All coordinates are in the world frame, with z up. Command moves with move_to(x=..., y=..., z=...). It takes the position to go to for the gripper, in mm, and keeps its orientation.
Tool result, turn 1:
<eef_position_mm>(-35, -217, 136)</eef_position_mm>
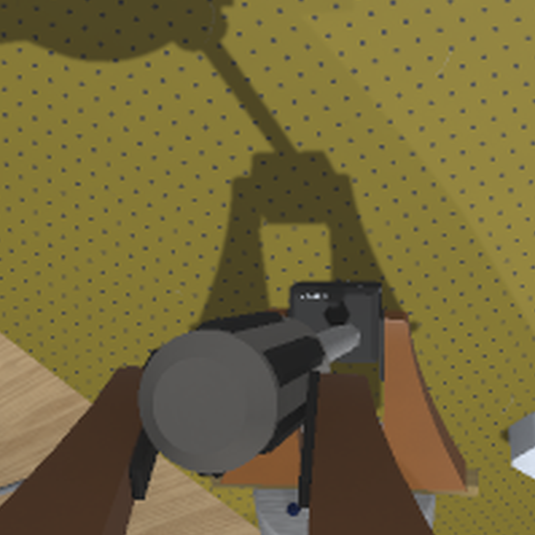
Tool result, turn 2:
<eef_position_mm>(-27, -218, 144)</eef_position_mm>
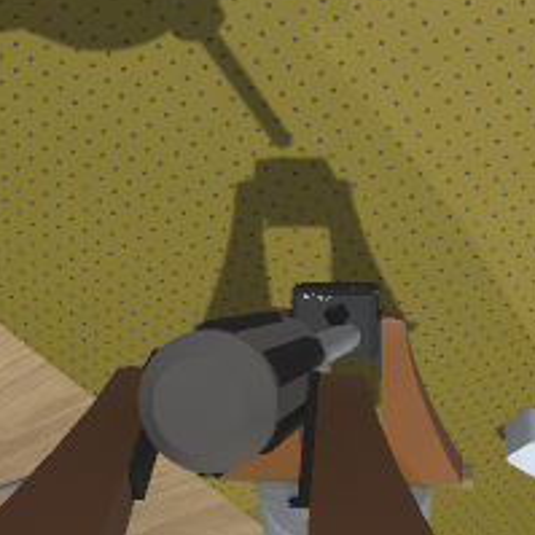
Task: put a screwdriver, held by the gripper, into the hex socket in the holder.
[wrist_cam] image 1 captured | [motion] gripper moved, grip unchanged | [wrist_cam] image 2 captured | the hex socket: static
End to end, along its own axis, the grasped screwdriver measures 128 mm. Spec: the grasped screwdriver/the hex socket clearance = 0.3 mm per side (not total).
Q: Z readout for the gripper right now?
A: 144 mm
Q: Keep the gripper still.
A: move_to(x=-27, y=-218, z=144)
